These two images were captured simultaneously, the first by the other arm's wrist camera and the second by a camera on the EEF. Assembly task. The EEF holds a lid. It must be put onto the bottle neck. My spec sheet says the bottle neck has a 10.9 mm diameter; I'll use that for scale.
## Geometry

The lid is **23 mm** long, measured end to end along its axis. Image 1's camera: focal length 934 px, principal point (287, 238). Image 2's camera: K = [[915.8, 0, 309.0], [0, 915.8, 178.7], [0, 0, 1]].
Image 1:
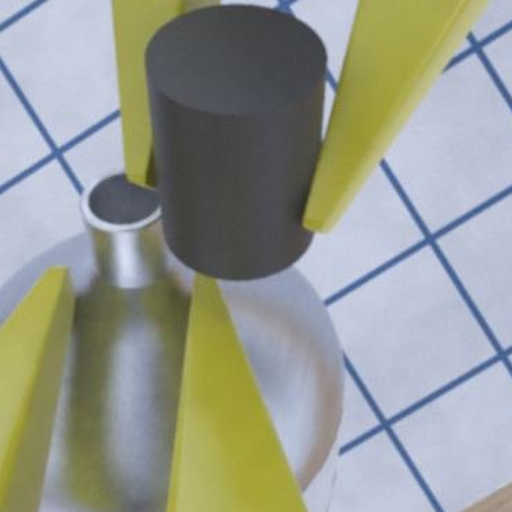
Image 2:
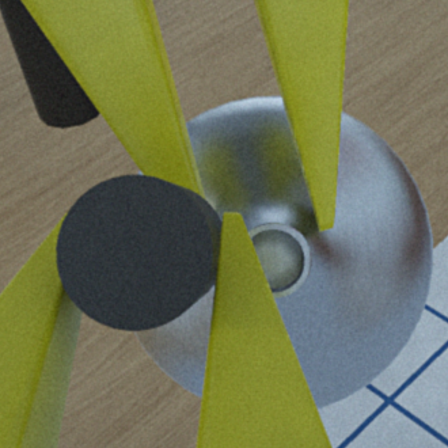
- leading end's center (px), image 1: (239, 224)
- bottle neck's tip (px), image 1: (125, 198)
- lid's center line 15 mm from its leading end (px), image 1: (237, 123)
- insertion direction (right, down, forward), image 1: [-0.02, 0.67, 0.74]
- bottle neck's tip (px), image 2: (273, 261)
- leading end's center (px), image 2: (163, 247)
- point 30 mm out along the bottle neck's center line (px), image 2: (271, 270)
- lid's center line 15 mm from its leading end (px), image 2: (146, 250)
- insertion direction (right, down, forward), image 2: [-0.03, 0.06, 1.00]
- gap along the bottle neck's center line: 2.2 mm
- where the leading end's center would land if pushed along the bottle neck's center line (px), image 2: (165, 246)
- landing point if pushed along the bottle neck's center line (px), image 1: (239, 237)
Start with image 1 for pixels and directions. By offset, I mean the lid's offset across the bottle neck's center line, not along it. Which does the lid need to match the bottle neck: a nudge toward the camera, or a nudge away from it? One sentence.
It needs a nudge away from the camera.
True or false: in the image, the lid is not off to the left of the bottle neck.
True
